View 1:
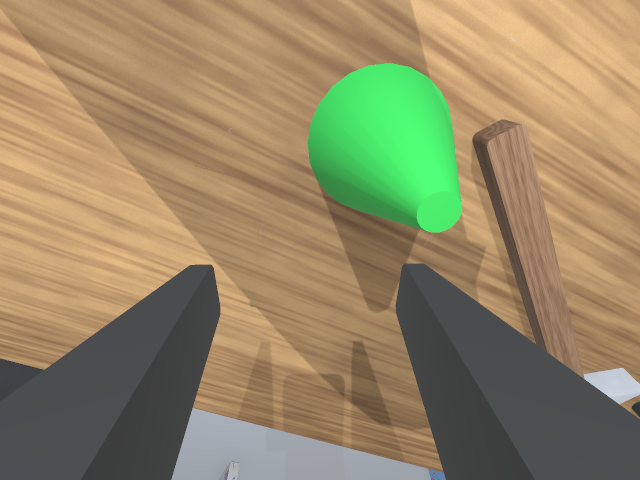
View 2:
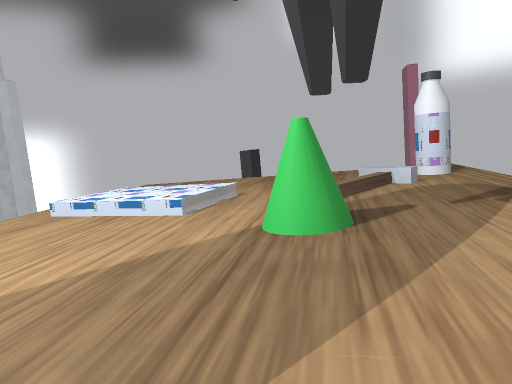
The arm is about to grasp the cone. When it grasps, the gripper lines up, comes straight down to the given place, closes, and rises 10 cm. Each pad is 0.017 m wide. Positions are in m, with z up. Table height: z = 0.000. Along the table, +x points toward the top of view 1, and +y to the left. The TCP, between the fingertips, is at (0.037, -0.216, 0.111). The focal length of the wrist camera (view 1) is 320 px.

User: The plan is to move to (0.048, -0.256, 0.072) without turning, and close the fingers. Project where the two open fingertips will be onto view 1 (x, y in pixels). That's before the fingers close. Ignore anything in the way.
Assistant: (347, 196) and (482, 196)

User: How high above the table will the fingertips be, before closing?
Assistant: 0.072 m

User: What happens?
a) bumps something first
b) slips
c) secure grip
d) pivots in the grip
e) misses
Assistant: c

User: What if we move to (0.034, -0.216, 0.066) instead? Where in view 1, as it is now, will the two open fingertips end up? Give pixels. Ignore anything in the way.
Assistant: (245, 226) and (371, 226)

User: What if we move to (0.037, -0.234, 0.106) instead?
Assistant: (282, 277) and (453, 275)

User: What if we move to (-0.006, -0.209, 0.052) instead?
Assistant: (244, 285) and (345, 284)
